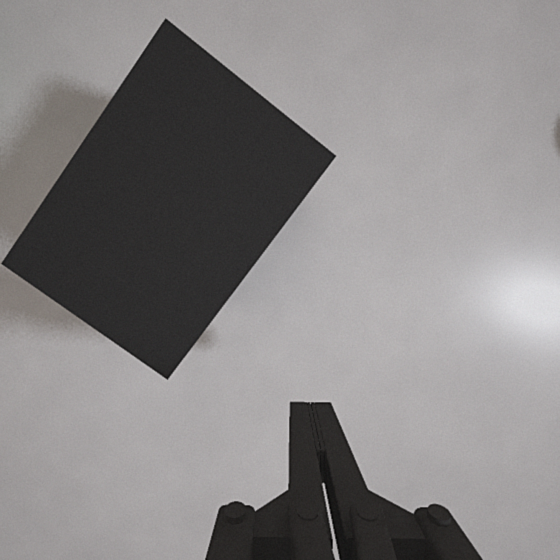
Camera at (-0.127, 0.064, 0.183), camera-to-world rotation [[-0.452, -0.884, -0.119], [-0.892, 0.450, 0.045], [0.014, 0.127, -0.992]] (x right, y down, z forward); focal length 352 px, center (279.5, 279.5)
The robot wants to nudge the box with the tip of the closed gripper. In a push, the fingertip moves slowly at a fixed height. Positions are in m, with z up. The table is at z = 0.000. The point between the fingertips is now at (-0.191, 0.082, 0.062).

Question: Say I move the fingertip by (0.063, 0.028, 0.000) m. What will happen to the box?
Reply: It slides, and turns clockwise by about 30° (seen from above).
